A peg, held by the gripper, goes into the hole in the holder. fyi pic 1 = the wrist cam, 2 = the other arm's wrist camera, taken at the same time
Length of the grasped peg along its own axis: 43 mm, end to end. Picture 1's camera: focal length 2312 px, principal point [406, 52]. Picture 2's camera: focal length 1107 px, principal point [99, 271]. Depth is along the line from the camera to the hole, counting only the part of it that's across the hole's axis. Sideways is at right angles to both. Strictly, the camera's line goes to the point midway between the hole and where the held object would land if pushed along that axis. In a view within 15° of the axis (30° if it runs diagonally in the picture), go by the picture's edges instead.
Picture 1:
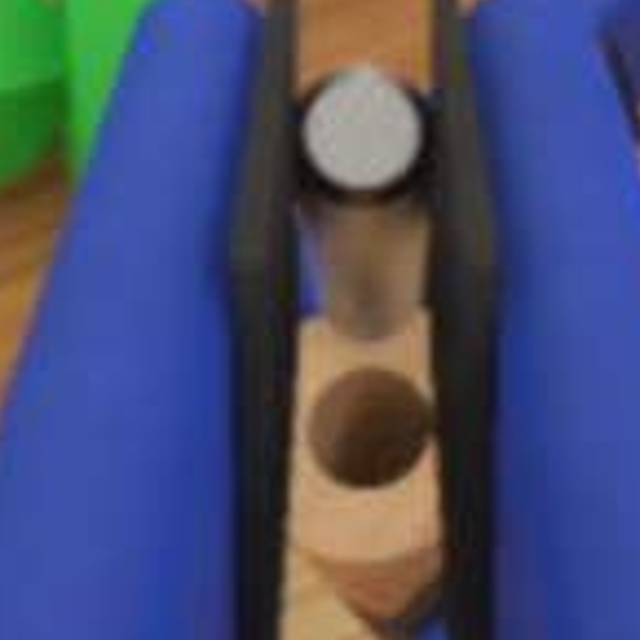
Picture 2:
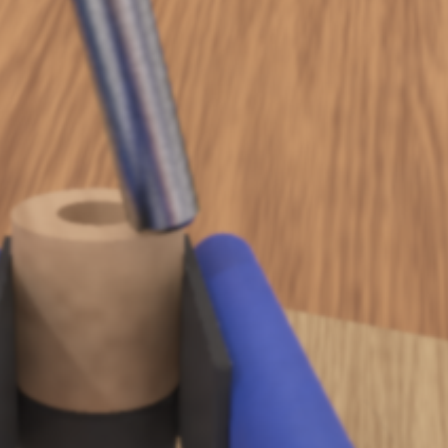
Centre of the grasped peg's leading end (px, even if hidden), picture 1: [368, 293]
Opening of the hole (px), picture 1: [368, 428]
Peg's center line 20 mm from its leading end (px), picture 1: [366, 231]
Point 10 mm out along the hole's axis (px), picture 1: [336, 377]
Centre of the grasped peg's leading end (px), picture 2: [166, 224]
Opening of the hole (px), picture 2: [97, 212]
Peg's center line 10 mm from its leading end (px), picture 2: [139, 114]
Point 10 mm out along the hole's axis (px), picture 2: [98, 104]
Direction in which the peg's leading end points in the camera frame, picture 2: [0.25, 0.91, 0.34]
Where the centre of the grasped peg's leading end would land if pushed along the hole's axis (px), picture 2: [166, 232]
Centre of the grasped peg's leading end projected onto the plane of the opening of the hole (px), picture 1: [370, 296]
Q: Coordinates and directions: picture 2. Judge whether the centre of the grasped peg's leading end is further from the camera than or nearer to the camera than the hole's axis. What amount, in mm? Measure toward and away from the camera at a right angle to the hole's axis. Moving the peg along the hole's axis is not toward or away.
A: 5.5 mm nearer
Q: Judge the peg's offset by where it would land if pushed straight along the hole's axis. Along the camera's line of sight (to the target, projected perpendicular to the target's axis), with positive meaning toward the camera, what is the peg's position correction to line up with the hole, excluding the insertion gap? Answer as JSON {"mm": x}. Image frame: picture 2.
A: {"mm": -5.5}
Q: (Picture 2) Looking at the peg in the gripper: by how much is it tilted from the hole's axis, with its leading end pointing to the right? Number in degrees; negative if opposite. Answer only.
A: 15
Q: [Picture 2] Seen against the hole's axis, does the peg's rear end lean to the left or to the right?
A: Left
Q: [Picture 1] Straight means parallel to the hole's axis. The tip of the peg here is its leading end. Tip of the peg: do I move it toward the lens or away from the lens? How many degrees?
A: Toward the lens, 14°
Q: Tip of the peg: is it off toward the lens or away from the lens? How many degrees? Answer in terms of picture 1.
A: Away from the lens, 14°
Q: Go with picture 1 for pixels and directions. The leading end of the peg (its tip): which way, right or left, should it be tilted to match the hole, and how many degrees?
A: Right, 4°
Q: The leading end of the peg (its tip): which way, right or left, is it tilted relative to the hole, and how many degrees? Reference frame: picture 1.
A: Left, 4°
